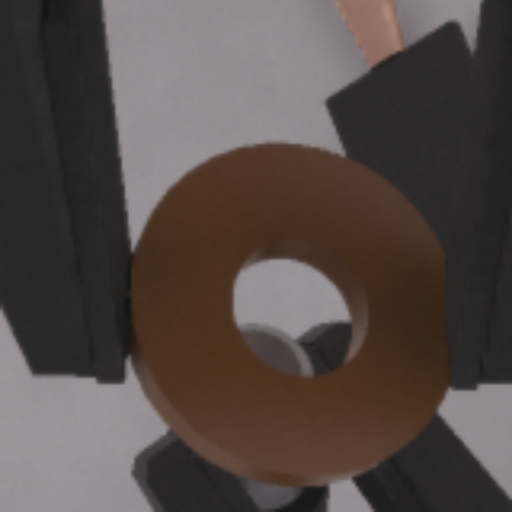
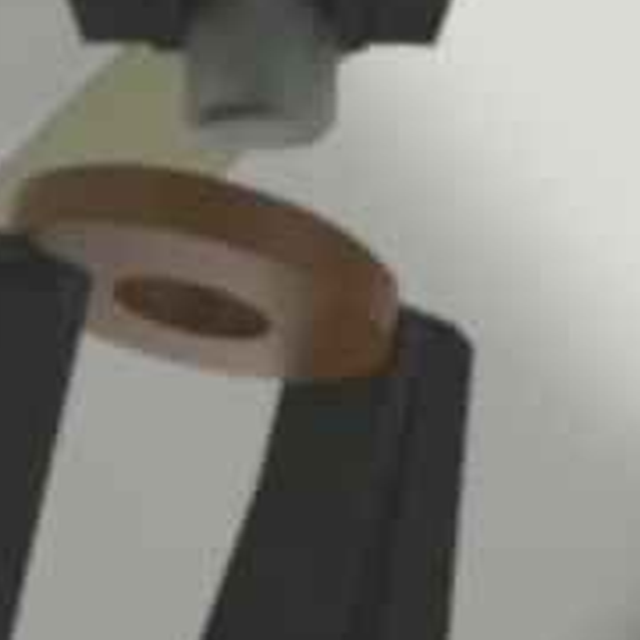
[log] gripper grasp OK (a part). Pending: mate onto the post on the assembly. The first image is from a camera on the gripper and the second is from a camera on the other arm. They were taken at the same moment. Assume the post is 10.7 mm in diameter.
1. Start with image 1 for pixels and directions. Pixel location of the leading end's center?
(286, 324)
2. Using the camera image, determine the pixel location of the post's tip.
(252, 379)
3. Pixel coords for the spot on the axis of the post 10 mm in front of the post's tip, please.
(247, 341)
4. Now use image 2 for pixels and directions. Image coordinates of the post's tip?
(260, 135)
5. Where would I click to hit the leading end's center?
(206, 252)
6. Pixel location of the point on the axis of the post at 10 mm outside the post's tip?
(260, 278)
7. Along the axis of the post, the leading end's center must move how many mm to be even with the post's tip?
8.3 mm
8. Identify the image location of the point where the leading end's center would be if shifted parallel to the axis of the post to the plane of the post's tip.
(206, 134)
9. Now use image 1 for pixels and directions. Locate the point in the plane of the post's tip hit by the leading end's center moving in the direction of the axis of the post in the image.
(288, 357)
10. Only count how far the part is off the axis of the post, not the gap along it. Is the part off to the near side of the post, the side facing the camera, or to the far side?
far
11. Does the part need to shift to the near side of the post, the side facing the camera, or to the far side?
near
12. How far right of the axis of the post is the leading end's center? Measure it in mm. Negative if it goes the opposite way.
+3.2
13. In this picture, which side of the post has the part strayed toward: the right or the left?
It has strayed toward the right.
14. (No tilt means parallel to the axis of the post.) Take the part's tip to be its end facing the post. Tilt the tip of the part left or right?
Right
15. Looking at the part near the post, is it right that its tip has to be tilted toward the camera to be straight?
Yes
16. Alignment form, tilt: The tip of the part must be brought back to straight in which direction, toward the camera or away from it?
The tip must be brought back 1.5° toward the camera.
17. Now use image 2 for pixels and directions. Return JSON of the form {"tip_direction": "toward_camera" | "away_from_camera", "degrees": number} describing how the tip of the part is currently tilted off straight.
{"tip_direction": "away_from_camera", "degrees": 10.2}
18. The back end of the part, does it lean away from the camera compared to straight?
No
